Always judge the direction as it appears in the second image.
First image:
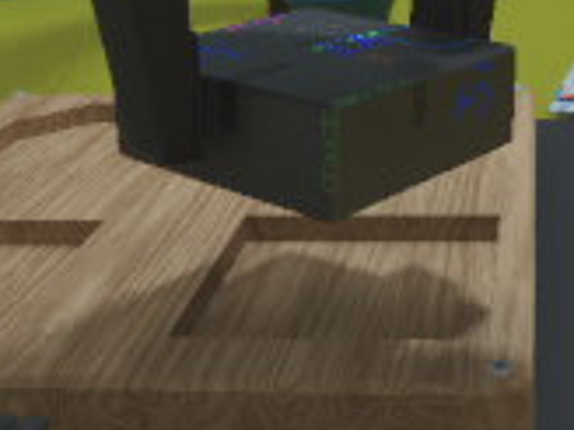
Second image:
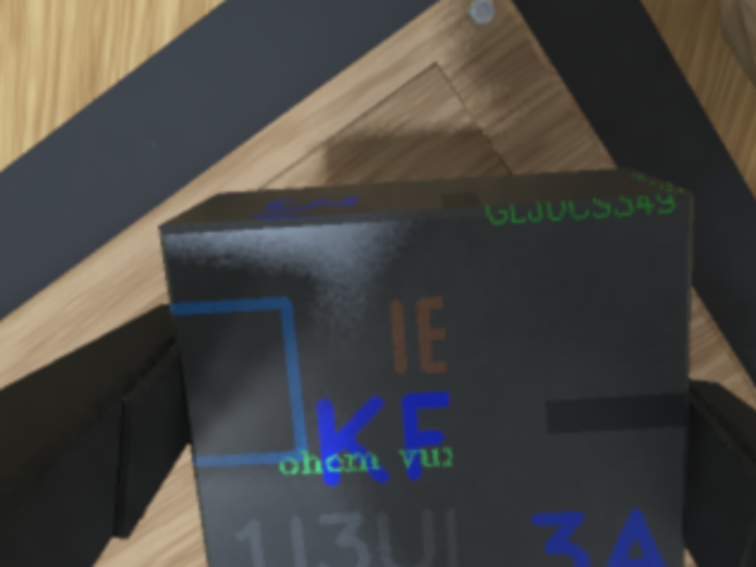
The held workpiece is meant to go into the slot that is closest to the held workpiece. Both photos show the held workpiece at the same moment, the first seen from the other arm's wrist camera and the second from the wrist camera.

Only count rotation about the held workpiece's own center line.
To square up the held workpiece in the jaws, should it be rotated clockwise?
Yes
